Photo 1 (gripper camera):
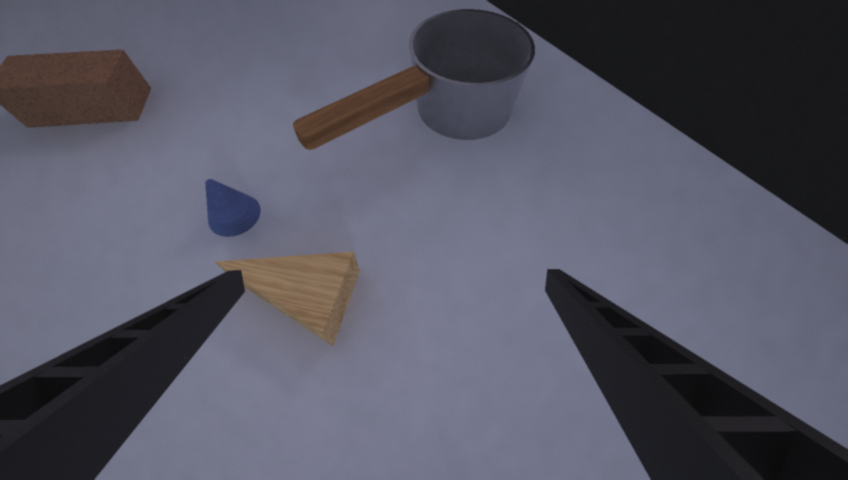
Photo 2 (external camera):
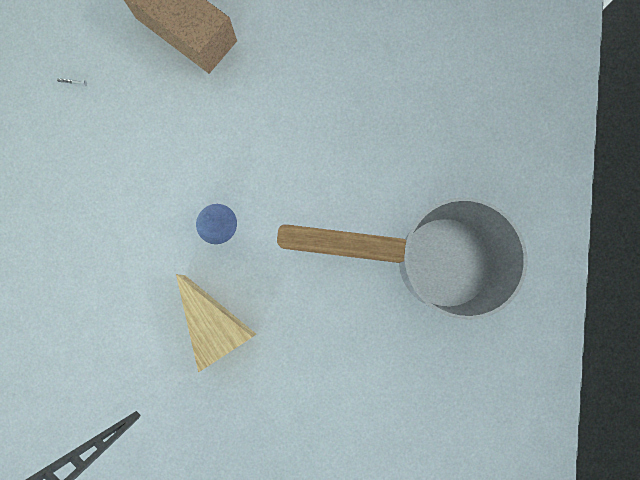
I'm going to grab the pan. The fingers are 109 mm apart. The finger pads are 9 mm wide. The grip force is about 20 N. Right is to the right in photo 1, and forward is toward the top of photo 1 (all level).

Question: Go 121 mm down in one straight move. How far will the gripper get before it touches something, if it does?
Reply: All the way
